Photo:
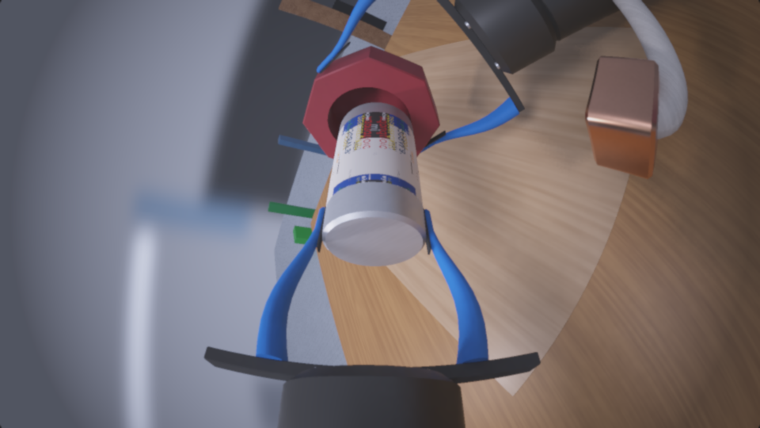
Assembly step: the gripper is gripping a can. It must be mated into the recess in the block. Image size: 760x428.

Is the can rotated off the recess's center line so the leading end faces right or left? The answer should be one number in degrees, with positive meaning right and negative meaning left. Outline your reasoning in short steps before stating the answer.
Leading end at (376, 132)
50 mm back along its center line: (375, 178)
If it were straight, that would be at (372, 179)
The difference has a component of 2.7 px right
At about 1.56 px/mm, that's 2.7 / 1.56 = 1.7 mm
Its rear end leans asin(1.7 / 50) = 2° that way, so its leading end points left
So: -2

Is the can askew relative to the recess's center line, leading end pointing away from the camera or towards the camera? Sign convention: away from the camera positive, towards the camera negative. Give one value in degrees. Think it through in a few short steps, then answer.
If it were straight, the can would be seen about 38° from end-on
It's seen about 36° from end-on
Its rear end leans 38 - 36 = 2° towards the camera, so its leading end points away from the camera
So: 2

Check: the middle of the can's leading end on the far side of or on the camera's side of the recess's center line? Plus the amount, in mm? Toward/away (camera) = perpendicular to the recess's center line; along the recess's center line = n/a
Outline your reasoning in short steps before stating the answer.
Leading end at (376, 132), recess at (368, 123)
Gap along the axis ≈ 2.1 mm
Pushed straight in, it lands at (376, 130)
Its miss has a component of 6.1 px away from the camera
Scale that way ≈ 1.03 px/mm
Offset = 6.1 / 1.03 = 5.9 mm
So: far side, 5.9 mm
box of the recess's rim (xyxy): [327, 87, 411, 154]
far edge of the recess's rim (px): (366, 154)
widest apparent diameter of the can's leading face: 67 px
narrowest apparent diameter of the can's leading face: 53 px
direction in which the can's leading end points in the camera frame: [0.00, -0.81, 0.59]
